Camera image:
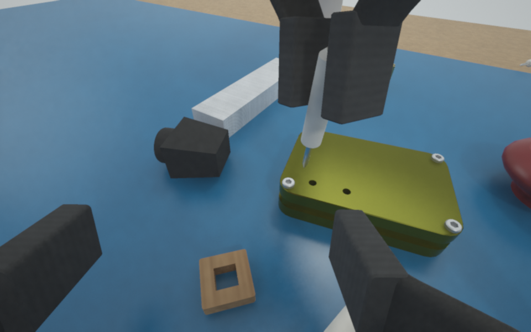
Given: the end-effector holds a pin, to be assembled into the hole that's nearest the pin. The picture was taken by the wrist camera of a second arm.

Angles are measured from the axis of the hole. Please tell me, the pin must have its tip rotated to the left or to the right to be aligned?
To the right.

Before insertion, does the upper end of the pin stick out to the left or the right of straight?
right

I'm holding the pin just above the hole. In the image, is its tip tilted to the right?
No

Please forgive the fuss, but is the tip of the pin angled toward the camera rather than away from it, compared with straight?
No

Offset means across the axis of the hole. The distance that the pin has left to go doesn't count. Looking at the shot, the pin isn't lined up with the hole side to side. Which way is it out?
Left
